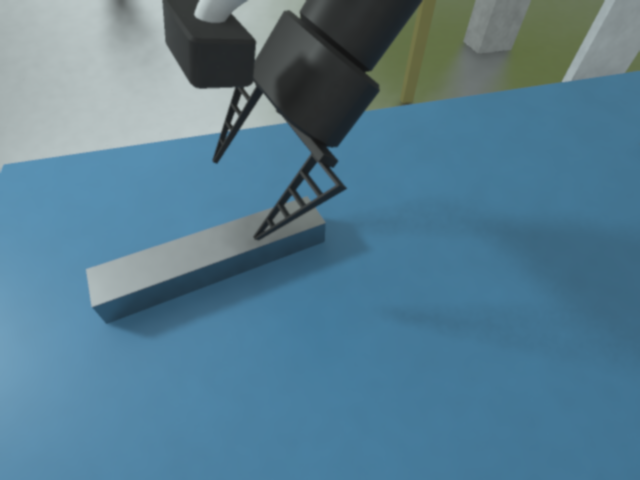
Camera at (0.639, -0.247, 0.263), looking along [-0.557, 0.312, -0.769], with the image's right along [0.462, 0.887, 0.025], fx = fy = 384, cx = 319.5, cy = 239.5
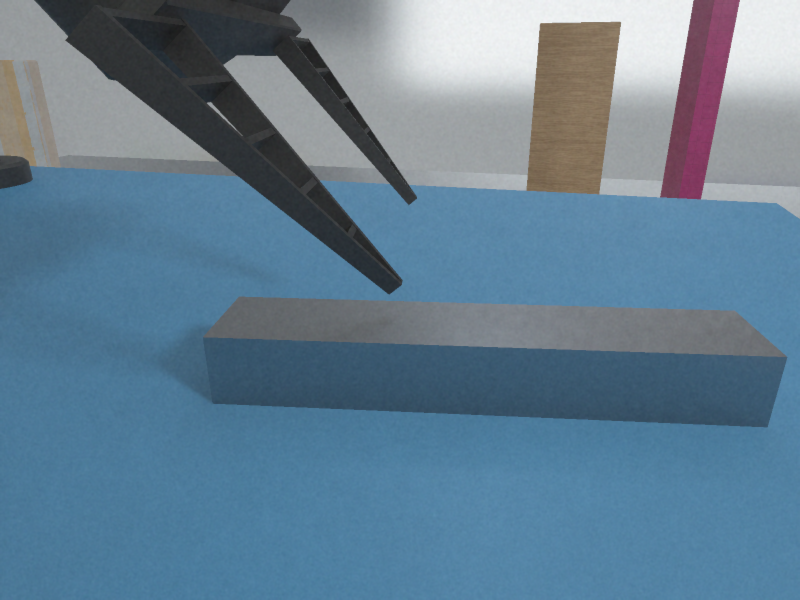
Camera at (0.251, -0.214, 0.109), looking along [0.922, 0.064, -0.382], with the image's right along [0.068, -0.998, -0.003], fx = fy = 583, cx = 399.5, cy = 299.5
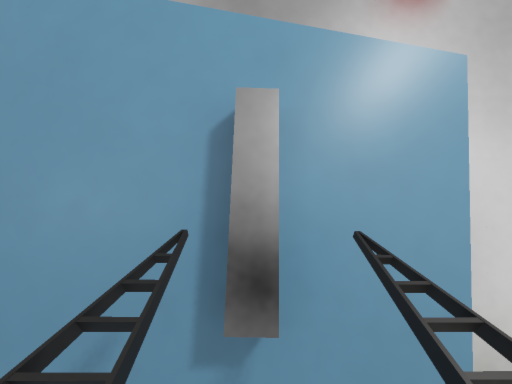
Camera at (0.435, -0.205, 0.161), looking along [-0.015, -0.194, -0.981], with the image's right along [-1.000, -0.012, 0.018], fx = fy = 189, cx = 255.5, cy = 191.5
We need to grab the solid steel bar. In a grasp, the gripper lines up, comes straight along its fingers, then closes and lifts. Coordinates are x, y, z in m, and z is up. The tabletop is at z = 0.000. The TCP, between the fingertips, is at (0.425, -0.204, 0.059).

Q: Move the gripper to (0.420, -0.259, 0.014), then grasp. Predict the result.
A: It swings in the fingers, since they grip too far from its center of mass.

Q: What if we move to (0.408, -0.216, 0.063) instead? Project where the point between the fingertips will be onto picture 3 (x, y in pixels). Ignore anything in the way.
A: (305, 209)
